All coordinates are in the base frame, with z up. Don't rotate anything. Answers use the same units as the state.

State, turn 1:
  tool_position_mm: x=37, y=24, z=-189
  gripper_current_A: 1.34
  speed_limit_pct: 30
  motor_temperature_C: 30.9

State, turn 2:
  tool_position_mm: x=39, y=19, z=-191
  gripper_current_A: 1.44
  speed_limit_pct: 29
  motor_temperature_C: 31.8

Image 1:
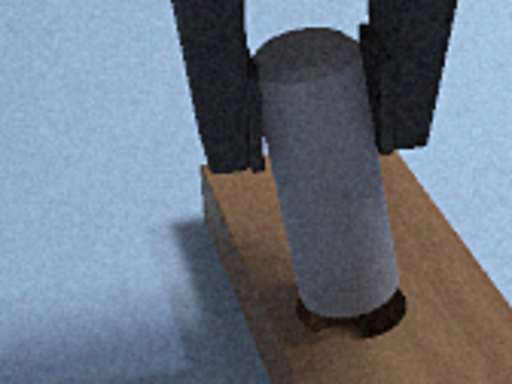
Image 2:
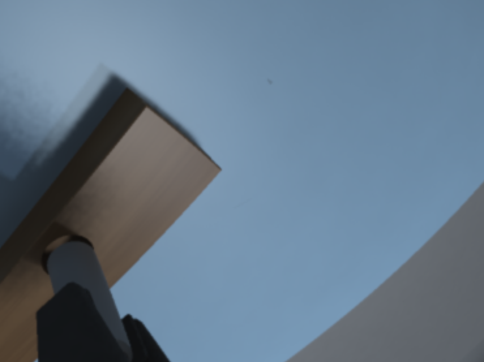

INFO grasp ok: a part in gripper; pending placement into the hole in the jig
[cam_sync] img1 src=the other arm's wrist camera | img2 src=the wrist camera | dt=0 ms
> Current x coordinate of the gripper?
39 mm
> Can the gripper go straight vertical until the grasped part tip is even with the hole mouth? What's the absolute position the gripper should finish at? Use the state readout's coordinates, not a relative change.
x=39, y=19, z=-194
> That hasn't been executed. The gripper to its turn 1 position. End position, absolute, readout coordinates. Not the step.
x=37, y=24, z=-189
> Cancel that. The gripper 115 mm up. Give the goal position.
x=39, y=19, z=-76
